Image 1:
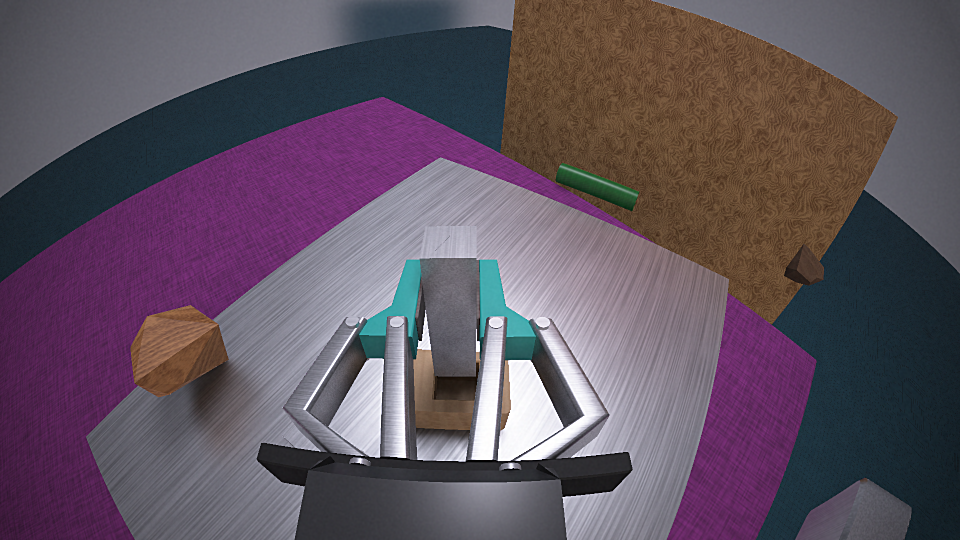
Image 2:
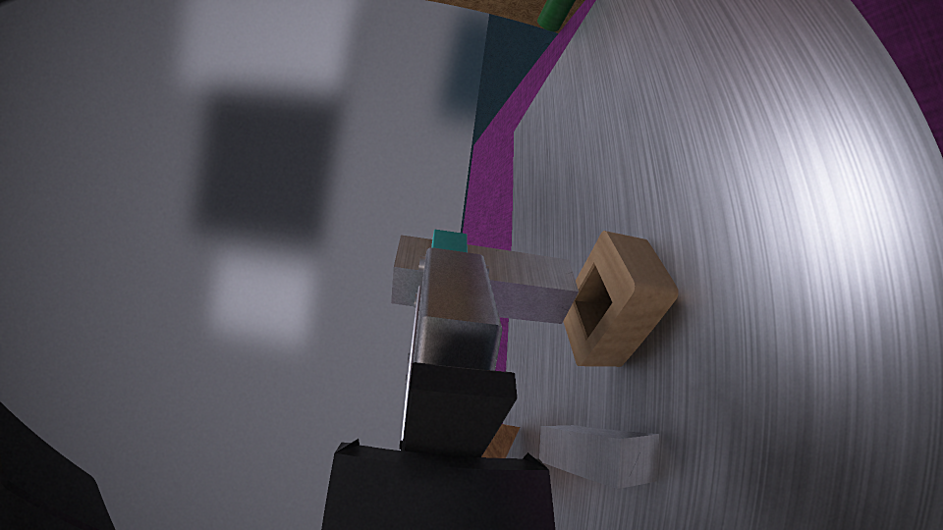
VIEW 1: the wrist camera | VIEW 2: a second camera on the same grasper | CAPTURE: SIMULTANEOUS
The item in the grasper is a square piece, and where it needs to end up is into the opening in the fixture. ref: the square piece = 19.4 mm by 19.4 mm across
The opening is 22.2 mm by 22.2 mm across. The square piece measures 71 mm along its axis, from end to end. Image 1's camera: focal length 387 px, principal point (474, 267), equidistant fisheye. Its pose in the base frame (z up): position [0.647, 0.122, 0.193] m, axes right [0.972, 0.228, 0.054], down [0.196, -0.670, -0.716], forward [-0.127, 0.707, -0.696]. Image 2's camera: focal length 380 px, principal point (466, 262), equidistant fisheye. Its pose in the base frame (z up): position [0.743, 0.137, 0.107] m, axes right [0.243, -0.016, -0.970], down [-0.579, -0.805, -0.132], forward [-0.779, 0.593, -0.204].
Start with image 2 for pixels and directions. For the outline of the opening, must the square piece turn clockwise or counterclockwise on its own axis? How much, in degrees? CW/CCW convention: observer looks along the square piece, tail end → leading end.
0°

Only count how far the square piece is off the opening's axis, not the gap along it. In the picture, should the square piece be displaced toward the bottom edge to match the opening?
Yes

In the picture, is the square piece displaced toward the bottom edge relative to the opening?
No

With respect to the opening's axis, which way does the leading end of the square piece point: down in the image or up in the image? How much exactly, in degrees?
1° down

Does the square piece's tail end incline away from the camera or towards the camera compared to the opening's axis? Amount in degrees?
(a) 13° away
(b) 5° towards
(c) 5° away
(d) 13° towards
c

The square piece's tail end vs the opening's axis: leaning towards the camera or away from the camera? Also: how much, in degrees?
5° away

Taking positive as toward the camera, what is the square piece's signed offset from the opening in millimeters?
-4.5 mm

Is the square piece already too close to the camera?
No
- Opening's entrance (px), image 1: (457, 379)
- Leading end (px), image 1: (455, 360)
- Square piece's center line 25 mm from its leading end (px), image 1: (453, 326)
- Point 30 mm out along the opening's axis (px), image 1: (458, 346)
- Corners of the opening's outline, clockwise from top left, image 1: (436, 360), (479, 361), (479, 399), (433, 398)
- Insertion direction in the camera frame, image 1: [-0.05, 0.72, 0.70]
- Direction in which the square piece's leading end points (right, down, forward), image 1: [0.00, 0.77, 0.64]
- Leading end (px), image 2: (565, 291)
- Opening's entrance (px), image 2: (590, 301)
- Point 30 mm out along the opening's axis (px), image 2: (525, 294)
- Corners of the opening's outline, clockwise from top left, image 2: (593, 264), (610, 302), (586, 338), (573, 300)
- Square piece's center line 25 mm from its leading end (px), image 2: (509, 284)
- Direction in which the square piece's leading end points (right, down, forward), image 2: [0.98, 0.14, 0.12]
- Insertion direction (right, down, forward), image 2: [0.97, 0.13, 0.20]
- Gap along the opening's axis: 10.2 mm
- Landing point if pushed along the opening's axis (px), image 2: (586, 294)
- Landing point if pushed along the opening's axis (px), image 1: (455, 370)
